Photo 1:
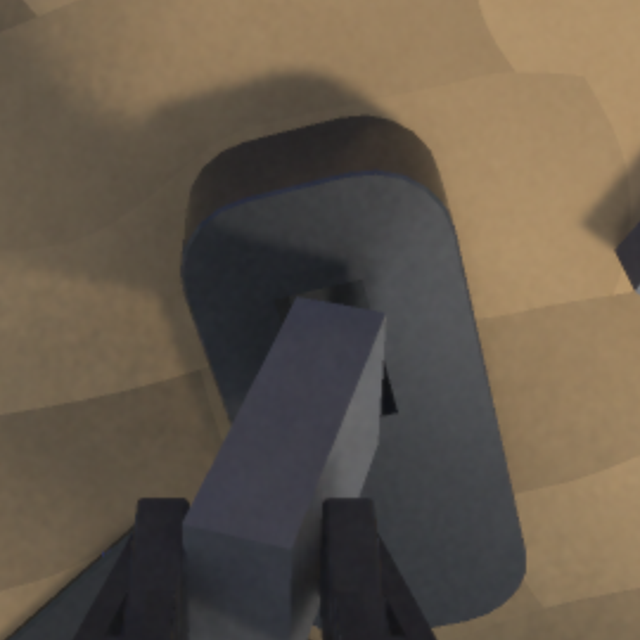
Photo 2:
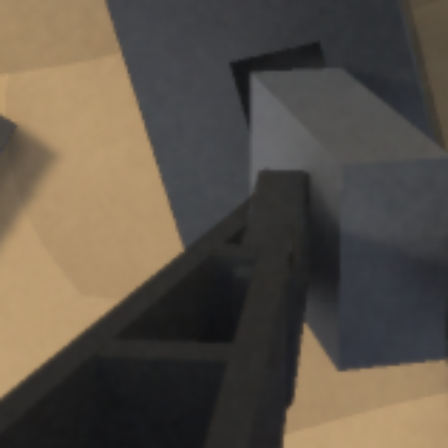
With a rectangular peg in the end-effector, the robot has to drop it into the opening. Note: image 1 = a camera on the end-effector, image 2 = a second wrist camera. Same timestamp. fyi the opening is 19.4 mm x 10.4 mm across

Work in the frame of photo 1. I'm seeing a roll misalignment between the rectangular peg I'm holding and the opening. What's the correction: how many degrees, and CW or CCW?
16° CCW
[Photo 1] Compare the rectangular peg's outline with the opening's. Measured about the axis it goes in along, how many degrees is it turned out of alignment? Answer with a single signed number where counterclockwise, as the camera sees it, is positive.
-16 degrees
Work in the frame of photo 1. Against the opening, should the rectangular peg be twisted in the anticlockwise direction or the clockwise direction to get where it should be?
anticlockwise
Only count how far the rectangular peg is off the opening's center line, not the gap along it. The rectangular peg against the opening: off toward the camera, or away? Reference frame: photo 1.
toward the camera
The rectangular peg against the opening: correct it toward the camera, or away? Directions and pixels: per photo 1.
away
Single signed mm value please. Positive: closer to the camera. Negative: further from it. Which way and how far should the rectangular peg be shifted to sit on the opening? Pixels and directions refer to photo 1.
-1.0
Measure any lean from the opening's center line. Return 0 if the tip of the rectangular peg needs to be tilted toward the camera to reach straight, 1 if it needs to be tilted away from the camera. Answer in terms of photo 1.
1
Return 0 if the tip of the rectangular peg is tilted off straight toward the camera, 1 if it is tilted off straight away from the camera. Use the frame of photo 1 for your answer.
0
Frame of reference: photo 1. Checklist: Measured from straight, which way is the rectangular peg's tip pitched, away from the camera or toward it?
The tip is pitched 3° toward the camera.
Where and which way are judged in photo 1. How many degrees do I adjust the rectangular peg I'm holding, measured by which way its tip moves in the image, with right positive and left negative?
-18°
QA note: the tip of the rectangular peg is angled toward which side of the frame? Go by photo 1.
Right
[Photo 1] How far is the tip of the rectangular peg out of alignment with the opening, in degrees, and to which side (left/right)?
18 degrees, right
